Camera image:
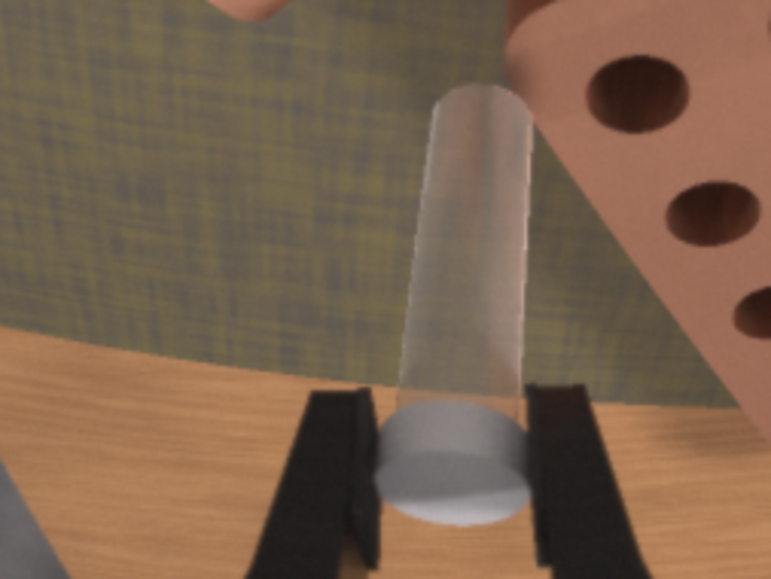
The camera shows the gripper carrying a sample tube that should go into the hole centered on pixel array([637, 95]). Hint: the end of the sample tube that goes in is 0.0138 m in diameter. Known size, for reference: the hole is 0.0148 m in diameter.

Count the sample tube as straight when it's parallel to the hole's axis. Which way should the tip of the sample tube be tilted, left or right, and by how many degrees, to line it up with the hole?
Left, 2.1 degrees
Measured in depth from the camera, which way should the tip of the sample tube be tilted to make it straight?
Away from the camera
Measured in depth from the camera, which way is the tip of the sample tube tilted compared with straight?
Toward the camera
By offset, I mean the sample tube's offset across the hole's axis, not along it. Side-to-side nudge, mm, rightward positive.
21.7 mm
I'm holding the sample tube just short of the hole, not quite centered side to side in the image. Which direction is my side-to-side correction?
Rightward.
